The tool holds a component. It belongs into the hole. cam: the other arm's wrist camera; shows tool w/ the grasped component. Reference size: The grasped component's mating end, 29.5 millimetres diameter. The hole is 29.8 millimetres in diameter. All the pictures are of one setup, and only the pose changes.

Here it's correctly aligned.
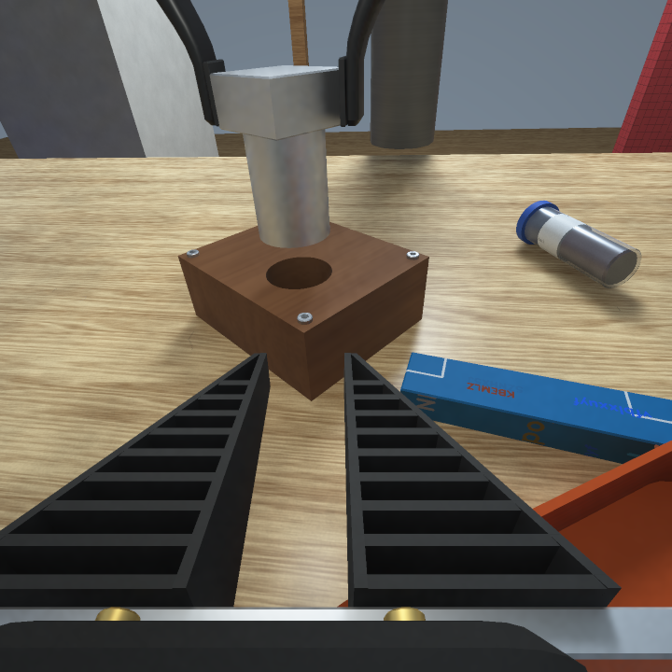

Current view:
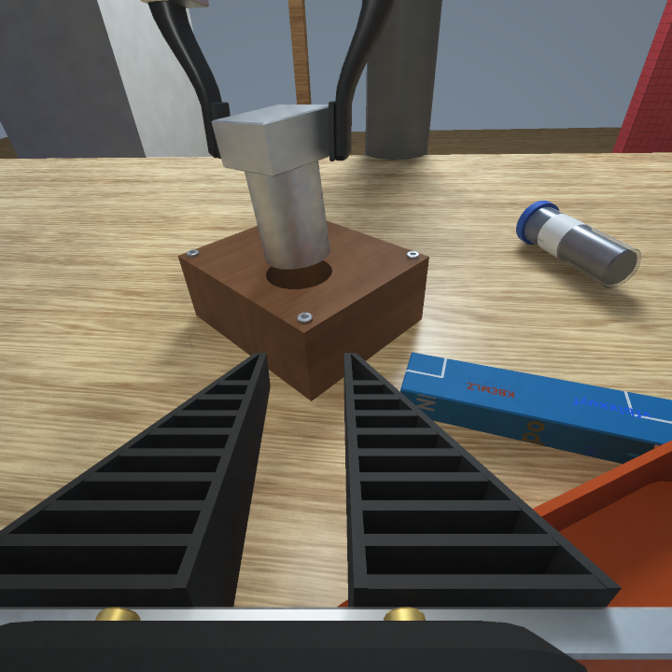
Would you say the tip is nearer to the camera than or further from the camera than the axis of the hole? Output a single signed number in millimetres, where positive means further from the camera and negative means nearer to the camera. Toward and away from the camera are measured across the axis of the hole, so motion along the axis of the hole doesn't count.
7.0
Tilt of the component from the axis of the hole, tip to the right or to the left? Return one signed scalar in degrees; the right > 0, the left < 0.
4
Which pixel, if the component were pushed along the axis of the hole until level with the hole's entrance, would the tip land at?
(299, 264)
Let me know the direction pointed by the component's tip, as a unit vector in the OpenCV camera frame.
[0.11, 0.79, 0.60]

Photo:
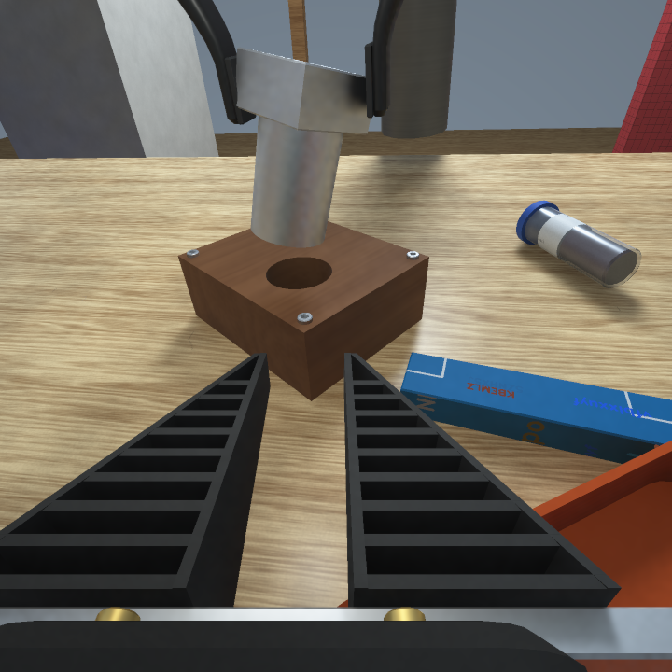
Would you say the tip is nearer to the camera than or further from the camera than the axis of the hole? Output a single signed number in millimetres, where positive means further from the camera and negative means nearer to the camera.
-7.0
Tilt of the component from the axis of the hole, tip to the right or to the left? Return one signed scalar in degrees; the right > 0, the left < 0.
-13
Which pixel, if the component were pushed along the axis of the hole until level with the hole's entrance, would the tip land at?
(293, 280)
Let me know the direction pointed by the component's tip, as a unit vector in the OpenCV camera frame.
[-0.19, 0.81, 0.55]

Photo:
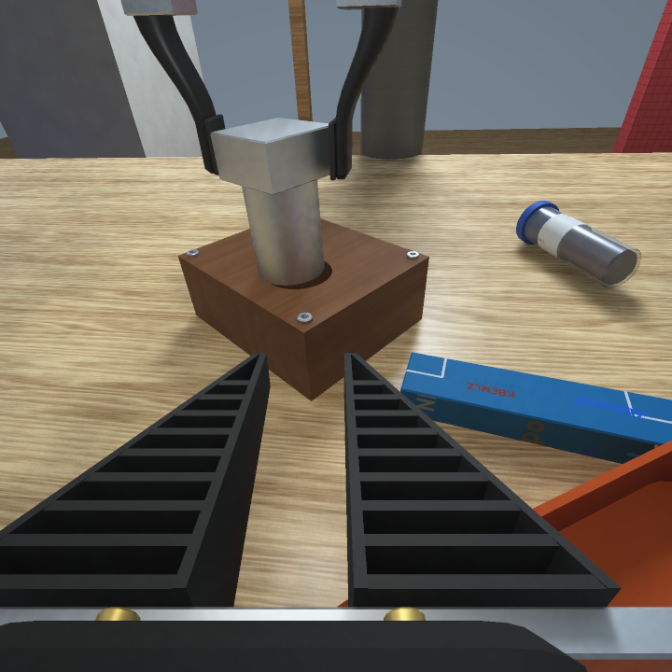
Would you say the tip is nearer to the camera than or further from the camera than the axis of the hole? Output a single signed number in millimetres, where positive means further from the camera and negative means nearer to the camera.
1.4
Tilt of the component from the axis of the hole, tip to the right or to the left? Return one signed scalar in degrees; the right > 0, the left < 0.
1
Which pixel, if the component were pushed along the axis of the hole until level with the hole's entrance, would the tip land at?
(291, 271)
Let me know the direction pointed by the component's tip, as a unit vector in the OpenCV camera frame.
[0.05, 0.79, 0.61]

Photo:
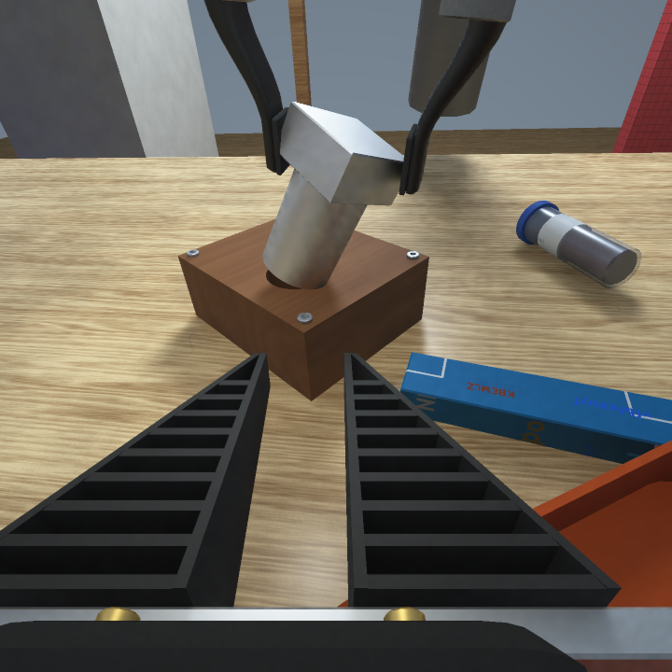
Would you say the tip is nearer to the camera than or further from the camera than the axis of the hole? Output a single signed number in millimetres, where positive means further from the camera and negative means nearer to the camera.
-7.2
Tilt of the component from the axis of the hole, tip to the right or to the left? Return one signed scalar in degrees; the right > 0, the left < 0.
-25
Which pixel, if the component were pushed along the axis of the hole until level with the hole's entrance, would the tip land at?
(298, 280)
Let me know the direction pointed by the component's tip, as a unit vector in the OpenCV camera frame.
[-0.41, 0.68, 0.61]

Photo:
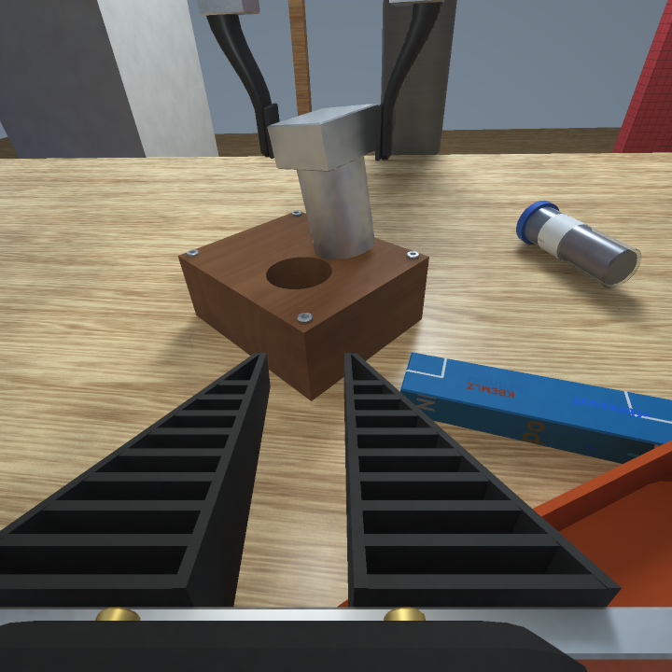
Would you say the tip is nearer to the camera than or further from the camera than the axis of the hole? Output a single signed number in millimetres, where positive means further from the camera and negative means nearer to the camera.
19.4
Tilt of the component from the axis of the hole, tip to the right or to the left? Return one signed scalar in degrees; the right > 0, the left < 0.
8
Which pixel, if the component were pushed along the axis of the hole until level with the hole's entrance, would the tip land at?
(344, 250)
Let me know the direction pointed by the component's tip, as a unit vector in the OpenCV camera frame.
[0.18, 0.80, 0.58]

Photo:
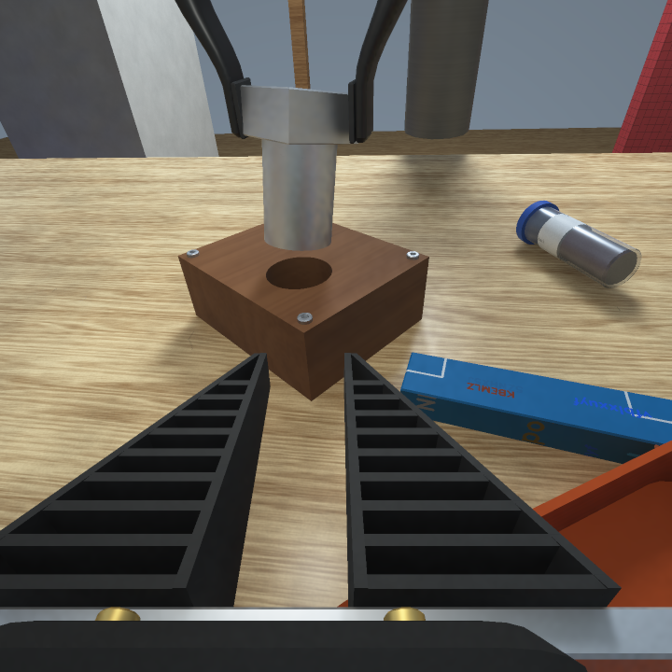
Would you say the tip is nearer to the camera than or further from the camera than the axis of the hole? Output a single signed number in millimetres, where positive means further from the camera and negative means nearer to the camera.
6.9
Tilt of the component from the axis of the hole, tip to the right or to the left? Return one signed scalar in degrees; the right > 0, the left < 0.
-7
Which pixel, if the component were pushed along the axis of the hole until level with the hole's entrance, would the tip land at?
(300, 264)
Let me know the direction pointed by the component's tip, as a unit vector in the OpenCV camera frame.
[-0.07, 0.86, 0.51]

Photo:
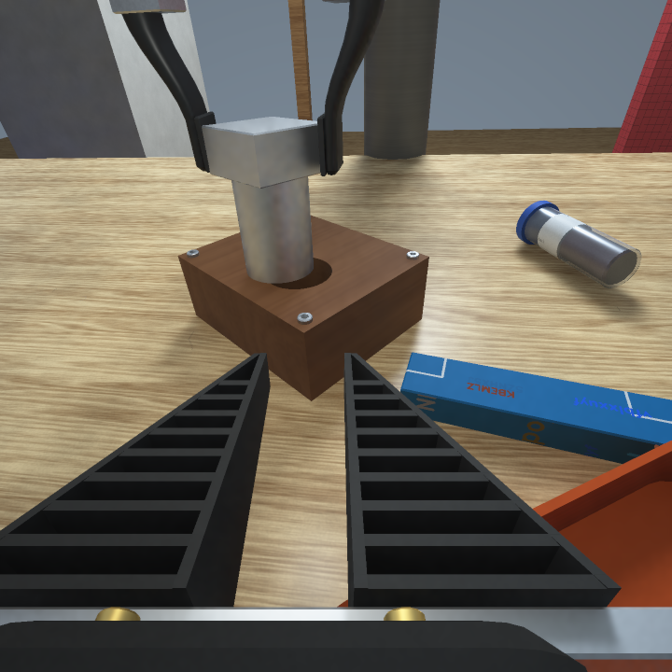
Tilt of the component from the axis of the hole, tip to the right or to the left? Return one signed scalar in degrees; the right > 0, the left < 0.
-1
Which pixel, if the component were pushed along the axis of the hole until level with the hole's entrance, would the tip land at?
(281, 273)
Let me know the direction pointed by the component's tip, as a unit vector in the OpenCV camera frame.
[0.03, 0.82, 0.57]
